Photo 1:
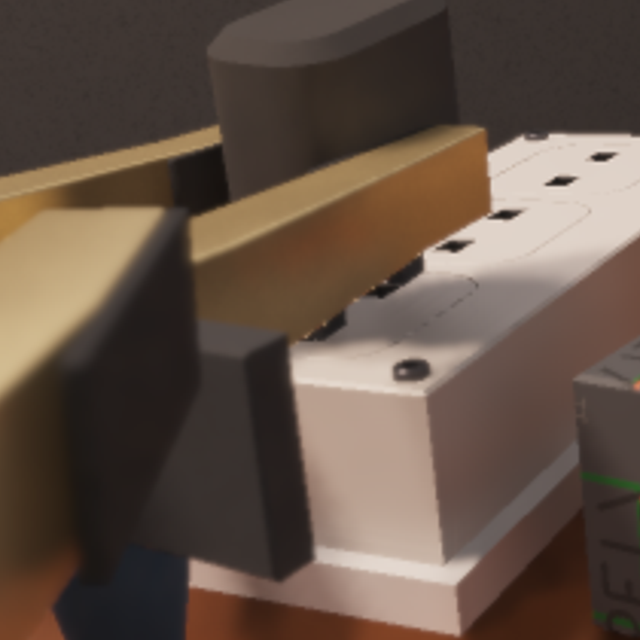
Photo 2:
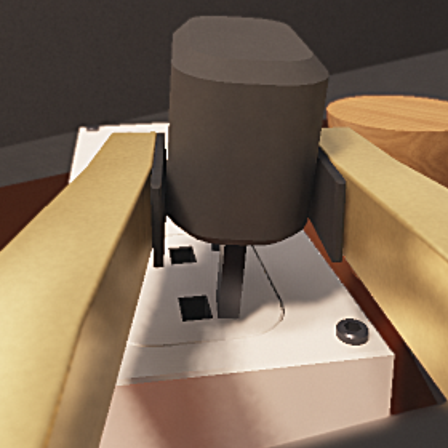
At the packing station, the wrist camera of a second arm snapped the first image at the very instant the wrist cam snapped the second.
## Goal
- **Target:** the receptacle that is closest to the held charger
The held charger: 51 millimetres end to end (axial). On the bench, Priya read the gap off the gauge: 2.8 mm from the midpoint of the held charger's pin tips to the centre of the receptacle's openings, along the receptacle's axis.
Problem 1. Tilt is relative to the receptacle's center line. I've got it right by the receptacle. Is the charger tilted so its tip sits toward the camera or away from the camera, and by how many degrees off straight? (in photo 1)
Tip away from the camera, 7°
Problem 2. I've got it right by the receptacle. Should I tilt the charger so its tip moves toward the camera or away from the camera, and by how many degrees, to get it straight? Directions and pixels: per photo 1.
Tip toward the camera, 7°
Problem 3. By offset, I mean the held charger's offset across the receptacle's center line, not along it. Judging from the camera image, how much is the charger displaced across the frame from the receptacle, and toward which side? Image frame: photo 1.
3.4 mm toward the right
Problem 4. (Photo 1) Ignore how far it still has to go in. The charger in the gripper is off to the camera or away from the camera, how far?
To the camera, 7.3 mm.
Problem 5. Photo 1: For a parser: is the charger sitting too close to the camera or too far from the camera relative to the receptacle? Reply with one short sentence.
It is too close to the camera.
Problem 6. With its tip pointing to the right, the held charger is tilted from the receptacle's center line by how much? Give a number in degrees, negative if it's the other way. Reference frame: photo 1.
1
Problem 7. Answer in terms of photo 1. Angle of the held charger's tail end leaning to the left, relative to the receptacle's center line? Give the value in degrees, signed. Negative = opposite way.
1
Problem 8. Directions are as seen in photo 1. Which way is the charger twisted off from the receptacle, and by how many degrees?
Clockwise, 6°
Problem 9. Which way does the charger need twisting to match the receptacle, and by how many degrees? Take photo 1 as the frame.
Counterclockwise, 6°
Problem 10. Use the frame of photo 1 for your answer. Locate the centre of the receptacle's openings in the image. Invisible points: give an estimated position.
(347, 310)
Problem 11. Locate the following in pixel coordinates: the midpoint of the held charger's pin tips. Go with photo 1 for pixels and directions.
(367, 304)
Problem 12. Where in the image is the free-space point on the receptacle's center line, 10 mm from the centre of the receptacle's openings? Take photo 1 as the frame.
(341, 254)
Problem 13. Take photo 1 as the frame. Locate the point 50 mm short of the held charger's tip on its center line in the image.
(329, 16)
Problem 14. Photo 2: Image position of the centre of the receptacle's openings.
(188, 279)
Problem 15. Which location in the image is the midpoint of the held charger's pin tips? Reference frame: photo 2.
(222, 274)
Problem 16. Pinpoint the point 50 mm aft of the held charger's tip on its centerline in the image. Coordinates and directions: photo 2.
(244, 42)
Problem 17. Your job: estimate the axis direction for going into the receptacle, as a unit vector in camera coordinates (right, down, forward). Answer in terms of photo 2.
[0.01, 0.97, 0.25]
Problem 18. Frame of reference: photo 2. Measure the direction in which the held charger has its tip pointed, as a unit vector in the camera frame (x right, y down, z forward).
[-0.06, 0.94, 0.35]
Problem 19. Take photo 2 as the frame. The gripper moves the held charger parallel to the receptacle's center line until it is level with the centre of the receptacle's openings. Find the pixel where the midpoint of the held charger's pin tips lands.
(222, 286)
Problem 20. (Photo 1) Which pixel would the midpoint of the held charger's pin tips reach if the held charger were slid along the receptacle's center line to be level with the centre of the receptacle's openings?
(369, 321)
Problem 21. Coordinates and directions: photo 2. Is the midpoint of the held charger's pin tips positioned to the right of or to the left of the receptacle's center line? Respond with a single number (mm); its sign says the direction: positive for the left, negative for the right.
-7.5
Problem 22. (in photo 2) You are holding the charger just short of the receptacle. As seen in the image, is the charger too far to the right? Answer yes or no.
Yes
